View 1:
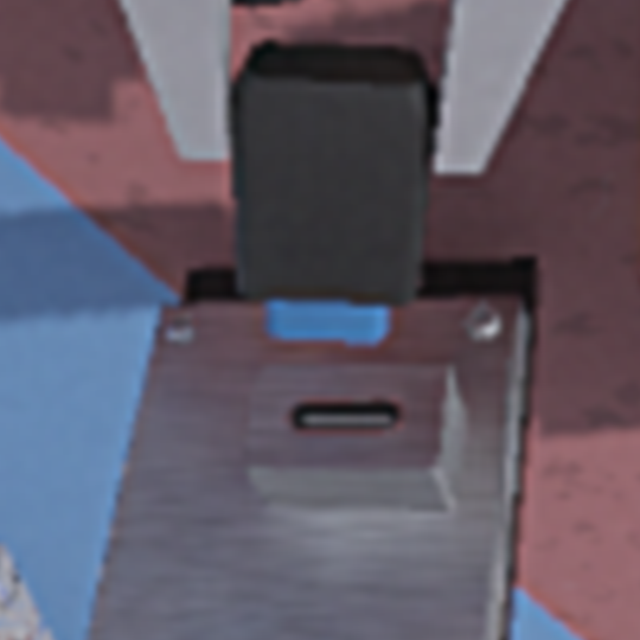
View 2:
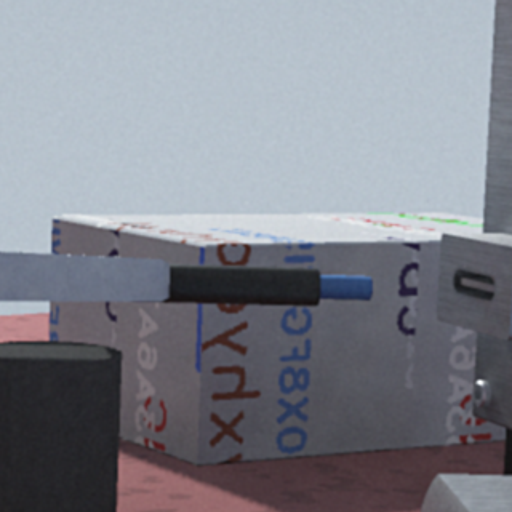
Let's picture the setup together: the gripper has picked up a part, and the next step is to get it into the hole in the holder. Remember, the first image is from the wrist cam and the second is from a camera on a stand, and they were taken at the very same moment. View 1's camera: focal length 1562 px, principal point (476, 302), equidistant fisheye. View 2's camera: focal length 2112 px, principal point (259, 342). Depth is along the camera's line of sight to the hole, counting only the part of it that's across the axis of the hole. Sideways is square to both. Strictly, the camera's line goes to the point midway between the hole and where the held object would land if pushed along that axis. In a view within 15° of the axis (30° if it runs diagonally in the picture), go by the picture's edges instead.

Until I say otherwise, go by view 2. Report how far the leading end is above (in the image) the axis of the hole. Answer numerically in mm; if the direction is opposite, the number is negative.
-0.5

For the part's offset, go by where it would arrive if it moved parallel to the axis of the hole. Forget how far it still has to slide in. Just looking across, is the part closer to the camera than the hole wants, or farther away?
farther away

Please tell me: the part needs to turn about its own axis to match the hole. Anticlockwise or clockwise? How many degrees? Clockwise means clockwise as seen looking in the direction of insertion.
clockwise, 5 degrees

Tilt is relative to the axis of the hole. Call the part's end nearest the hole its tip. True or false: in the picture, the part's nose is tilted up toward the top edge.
False

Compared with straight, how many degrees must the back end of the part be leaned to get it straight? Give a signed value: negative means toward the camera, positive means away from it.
-15°

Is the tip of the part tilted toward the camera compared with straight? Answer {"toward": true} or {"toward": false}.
{"toward": true}

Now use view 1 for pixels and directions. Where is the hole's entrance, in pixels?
(345, 415)

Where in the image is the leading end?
(325, 326)

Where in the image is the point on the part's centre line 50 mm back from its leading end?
(335, 69)

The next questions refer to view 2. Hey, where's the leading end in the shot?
(365, 288)

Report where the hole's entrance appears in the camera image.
(474, 285)

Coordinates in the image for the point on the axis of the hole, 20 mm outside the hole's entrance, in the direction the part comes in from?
(379, 285)

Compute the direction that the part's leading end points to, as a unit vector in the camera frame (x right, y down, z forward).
[0.99, 0.02, 0.13]

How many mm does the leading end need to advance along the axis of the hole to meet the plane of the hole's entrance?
21.6 mm

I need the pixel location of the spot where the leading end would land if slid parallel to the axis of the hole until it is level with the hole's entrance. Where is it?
(467, 287)

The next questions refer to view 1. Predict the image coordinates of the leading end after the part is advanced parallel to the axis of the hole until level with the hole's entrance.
(362, 411)
